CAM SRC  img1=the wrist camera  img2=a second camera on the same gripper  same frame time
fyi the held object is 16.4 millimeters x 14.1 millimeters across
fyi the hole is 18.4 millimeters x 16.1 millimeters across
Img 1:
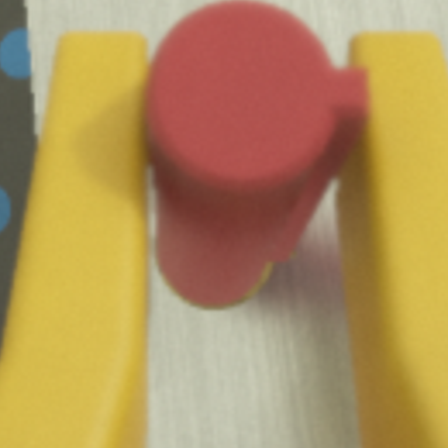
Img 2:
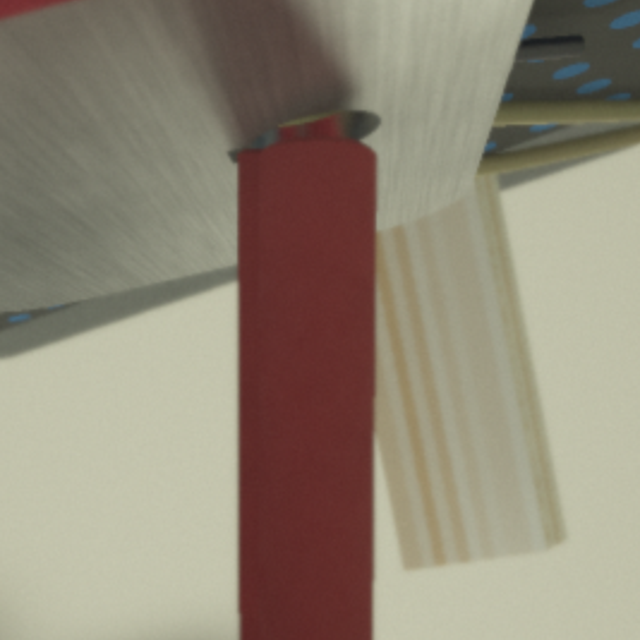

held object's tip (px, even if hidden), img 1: [212, 248]
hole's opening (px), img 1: [214, 244]
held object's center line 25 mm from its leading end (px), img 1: [217, 221]
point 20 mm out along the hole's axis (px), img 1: [183, 228]
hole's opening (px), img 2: [314, 137]
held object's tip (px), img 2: [317, 151]
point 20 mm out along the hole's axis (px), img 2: [347, 304]
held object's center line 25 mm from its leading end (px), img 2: [316, 365]
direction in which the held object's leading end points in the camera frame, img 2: [0.00, -1.00, -0.06]
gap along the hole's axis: 1.9 mm
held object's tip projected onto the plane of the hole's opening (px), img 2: [313, 135]
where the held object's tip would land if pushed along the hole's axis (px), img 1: [214, 249]
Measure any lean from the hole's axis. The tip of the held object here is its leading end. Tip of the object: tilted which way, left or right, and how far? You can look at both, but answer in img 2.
11.7° to the right
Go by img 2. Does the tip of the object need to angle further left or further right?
Further left
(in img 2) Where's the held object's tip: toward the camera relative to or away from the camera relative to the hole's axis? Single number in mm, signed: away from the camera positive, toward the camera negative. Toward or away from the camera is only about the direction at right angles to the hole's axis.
-0.6
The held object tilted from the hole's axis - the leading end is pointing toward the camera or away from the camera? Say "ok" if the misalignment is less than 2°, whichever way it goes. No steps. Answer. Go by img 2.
ok
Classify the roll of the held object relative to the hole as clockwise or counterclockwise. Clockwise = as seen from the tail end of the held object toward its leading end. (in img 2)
clockwise
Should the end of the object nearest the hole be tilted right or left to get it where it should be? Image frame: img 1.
right
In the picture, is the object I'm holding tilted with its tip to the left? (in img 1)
Yes
